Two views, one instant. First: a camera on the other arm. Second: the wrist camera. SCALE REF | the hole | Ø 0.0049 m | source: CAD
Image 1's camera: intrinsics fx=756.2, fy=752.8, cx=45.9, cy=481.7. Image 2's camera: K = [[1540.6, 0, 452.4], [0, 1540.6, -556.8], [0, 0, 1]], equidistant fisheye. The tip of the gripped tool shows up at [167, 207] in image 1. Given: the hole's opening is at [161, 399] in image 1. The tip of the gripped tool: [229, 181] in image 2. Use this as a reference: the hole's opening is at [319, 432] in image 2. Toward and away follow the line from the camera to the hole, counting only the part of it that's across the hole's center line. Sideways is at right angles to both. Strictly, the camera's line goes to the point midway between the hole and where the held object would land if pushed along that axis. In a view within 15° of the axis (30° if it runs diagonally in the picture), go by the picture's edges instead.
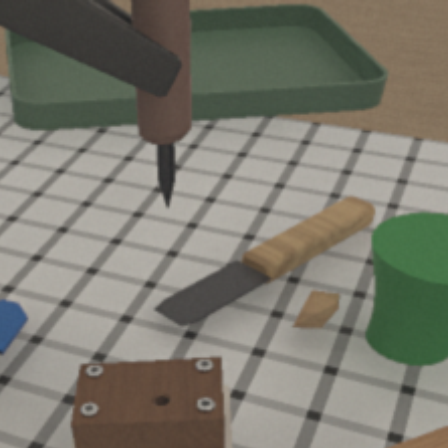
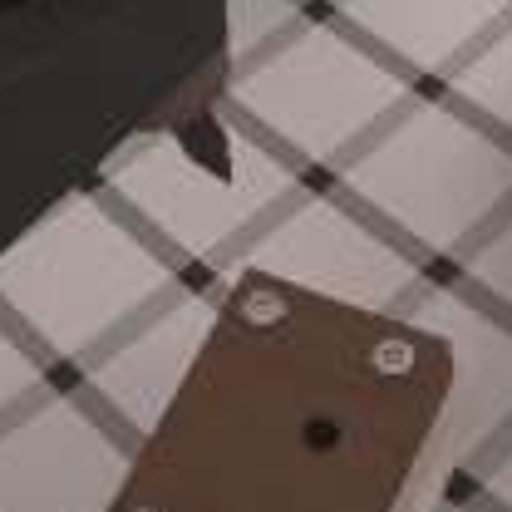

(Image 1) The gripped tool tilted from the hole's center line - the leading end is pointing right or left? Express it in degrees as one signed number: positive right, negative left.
-1
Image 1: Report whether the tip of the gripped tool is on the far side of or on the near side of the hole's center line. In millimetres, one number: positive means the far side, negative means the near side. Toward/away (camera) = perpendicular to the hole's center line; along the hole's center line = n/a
3
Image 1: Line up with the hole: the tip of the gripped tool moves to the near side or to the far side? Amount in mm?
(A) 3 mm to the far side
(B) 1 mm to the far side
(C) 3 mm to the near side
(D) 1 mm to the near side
C
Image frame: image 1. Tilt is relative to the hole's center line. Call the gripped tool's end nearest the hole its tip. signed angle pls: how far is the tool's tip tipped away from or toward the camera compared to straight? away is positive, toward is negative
-11°
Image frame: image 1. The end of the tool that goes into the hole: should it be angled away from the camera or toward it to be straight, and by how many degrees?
Away from the camera, 11°
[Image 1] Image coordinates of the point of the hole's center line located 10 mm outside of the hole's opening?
[159, 374]
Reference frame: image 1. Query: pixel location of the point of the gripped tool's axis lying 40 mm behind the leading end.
[161, 26]
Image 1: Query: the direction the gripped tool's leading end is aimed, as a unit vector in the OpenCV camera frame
[0.13, 0.81, 0.58]
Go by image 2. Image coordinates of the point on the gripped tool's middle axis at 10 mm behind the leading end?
[194, 125]
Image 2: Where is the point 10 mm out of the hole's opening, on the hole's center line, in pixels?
[309, 408]
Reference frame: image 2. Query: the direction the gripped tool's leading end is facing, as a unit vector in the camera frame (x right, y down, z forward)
[0.23, 0.84, 0.49]
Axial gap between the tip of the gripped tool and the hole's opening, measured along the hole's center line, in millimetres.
61 mm
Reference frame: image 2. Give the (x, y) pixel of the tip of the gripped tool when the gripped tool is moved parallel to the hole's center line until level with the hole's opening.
[310, 389]
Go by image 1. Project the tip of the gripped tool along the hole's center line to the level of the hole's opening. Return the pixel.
[178, 390]
